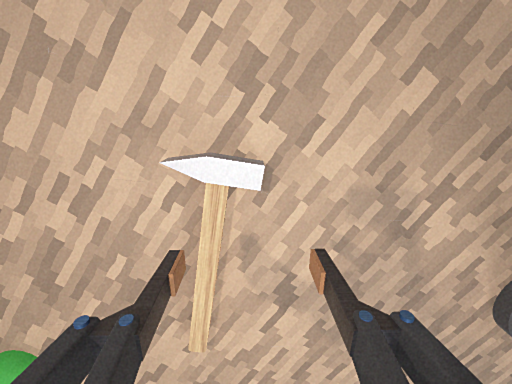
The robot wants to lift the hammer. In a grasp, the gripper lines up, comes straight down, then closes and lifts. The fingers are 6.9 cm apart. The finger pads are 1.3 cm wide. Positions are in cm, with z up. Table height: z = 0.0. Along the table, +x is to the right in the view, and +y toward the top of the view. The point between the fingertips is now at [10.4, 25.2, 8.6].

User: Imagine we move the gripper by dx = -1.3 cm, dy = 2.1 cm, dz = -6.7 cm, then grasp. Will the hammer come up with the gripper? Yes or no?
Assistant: No
